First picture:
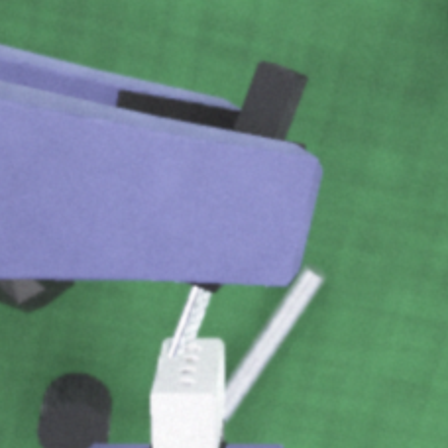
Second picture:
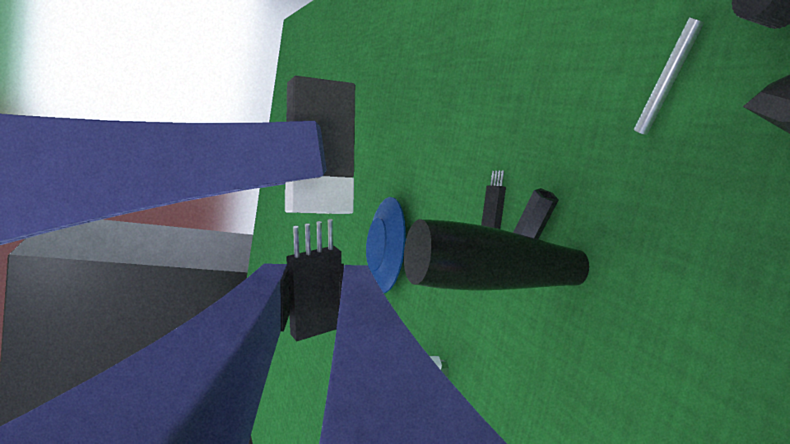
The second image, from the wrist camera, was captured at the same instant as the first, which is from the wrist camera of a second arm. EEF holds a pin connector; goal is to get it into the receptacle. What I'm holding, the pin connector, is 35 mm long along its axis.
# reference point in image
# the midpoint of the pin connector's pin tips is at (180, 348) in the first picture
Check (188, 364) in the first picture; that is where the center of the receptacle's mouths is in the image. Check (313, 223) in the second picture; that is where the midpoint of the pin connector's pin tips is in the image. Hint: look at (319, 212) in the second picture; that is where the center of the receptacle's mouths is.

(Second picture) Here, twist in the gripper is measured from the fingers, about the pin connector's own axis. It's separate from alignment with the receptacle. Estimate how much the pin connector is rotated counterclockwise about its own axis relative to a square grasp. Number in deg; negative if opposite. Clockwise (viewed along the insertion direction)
-30
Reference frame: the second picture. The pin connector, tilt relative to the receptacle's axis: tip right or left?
left
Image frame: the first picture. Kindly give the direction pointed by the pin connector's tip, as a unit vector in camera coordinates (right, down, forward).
[-0.37, 0.91, 0.19]
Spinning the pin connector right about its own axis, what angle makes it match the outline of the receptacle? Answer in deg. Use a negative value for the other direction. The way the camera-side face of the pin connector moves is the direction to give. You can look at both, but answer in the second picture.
-8
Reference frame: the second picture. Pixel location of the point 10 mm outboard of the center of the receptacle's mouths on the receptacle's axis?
(318, 248)
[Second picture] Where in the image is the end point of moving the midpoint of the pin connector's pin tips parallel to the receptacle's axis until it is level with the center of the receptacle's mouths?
(313, 212)
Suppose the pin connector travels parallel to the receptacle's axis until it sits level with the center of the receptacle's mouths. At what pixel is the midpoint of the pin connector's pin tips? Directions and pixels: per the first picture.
(180, 371)
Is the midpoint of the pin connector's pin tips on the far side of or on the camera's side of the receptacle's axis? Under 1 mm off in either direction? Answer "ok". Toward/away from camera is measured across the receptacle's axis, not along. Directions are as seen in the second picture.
camera's side
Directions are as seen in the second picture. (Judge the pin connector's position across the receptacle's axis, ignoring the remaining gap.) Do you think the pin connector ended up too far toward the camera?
Yes
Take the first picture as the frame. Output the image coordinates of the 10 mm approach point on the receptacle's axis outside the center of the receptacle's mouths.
(186, 286)
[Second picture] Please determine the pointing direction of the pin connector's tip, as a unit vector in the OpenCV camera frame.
[0.02, -0.93, -0.37]
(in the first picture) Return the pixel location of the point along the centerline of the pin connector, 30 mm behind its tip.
(269, 110)
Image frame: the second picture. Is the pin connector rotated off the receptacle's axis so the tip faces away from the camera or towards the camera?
towards
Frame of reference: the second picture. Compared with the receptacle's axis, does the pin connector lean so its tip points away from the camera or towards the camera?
towards
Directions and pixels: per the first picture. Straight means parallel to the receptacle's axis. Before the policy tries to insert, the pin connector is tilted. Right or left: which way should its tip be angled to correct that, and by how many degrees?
Right, 21 degrees
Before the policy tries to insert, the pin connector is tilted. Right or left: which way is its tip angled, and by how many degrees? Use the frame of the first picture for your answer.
Left, 21 degrees
